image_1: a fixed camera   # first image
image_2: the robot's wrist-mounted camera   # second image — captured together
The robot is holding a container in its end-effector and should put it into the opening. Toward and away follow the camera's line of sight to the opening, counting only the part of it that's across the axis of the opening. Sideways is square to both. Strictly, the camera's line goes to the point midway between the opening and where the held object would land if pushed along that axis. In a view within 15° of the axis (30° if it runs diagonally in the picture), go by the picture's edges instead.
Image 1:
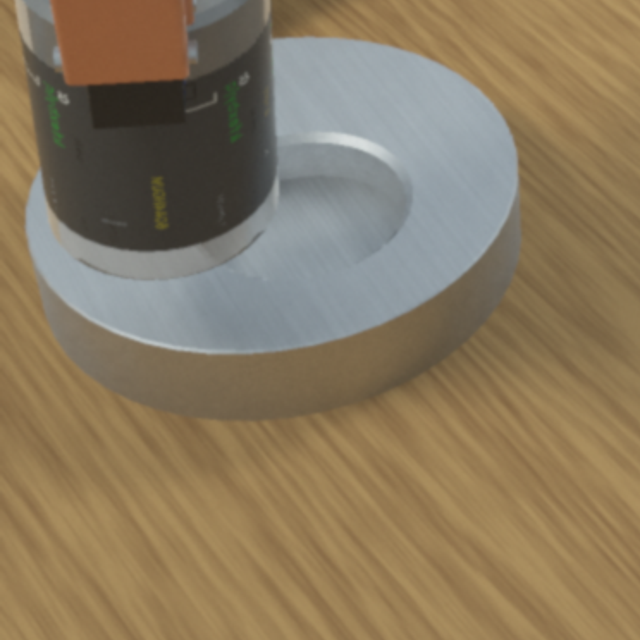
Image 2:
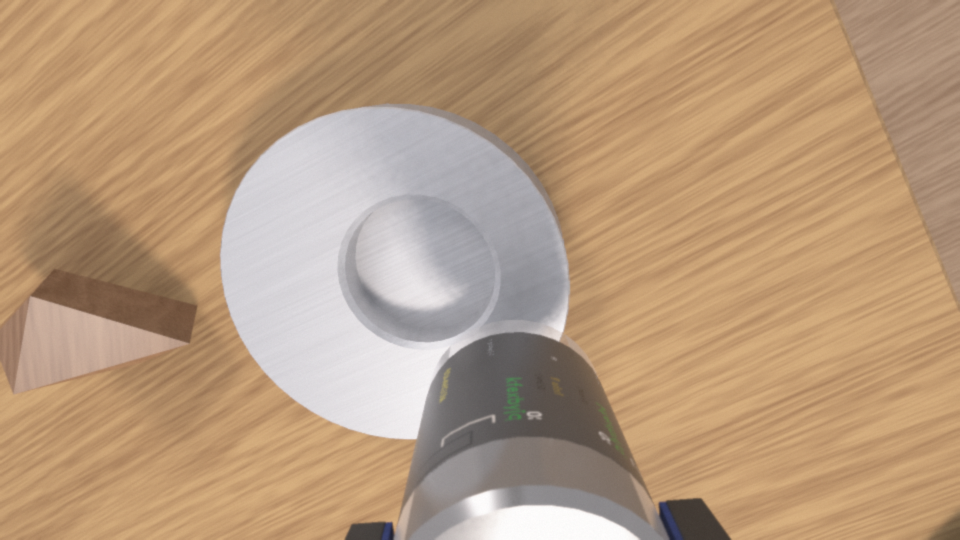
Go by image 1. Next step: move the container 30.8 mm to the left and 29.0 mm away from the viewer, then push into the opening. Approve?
Not yet. That move goes the wrong way. Swing the container's rear end 4 deg to the left and 5 deg away from the viewer, pivoting on its leading end. Move the container 30.8 mm to the right and 29.0 mm away from the viewer. Then push it straight in.
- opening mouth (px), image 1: (300, 202)
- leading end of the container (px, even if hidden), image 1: (165, 204)
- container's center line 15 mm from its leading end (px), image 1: (161, 158)
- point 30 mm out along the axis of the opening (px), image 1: (288, 112)
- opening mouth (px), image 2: (418, 276)
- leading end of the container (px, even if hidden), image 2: (513, 397)
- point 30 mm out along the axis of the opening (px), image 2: (397, 312)
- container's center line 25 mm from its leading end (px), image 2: (518, 446)
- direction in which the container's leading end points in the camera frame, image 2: [0.01, -0.26, 0.97]
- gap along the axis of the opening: 32.4 mm
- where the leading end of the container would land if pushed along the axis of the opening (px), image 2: (516, 345)
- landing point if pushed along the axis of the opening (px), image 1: (184, 304)
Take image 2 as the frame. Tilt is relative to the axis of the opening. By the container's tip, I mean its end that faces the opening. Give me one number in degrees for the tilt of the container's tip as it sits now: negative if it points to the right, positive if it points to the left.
+3°
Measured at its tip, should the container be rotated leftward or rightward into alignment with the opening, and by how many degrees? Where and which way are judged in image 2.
Rightward, 3°
